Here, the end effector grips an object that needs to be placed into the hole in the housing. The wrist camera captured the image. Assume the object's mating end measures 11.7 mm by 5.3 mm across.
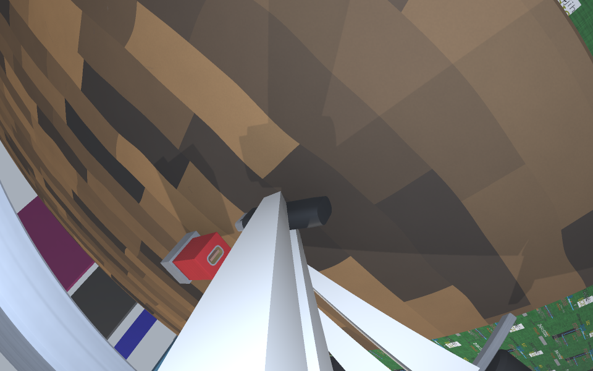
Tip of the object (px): (242, 222)
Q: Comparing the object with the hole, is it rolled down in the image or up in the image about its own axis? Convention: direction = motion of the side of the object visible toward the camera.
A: Up
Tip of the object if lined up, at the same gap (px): (256, 249)
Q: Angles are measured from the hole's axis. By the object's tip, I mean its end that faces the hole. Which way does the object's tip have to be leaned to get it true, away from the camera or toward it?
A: Away
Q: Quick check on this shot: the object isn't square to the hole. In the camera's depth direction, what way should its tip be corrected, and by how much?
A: Away from the camera, 8°
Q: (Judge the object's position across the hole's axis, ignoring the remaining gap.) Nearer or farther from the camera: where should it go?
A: farther
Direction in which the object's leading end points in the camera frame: [-0.84, 0.17, 0.52]
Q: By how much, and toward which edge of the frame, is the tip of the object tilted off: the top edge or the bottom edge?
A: 5° toward the top edge
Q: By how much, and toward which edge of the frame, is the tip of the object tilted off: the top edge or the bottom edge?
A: 5° toward the top edge
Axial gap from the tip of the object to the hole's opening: 40 mm
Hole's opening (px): (215, 255)
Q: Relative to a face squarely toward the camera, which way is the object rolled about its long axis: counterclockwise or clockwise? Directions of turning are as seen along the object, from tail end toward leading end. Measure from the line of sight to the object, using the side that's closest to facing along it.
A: Counterclockwise
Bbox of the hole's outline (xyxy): [208, 246, 222, 264]
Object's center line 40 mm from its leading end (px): (308, 212)
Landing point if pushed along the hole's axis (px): (203, 232)
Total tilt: 10 degrees
